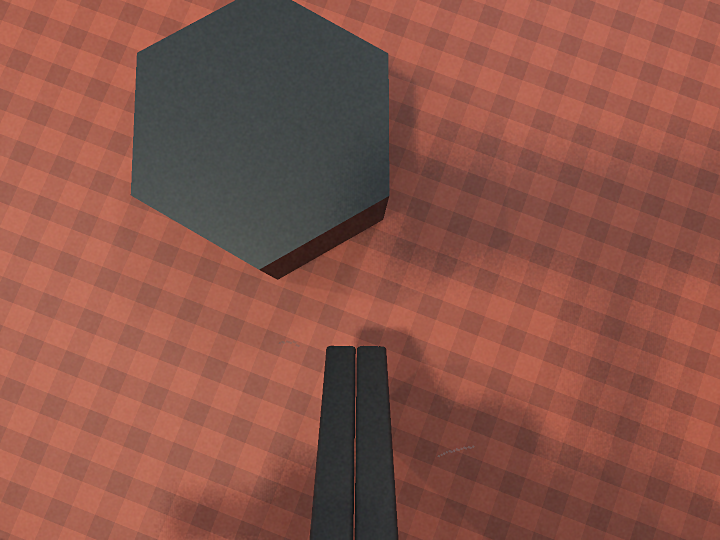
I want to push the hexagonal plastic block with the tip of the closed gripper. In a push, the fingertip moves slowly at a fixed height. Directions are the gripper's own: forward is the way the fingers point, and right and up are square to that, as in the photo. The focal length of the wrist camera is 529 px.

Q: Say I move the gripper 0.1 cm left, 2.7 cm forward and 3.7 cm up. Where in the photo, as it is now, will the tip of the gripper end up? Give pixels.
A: [352, 161]

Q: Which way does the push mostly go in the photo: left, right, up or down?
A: up

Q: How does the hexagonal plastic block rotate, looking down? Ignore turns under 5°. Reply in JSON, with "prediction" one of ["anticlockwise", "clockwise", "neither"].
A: {"prediction": "anticlockwise"}
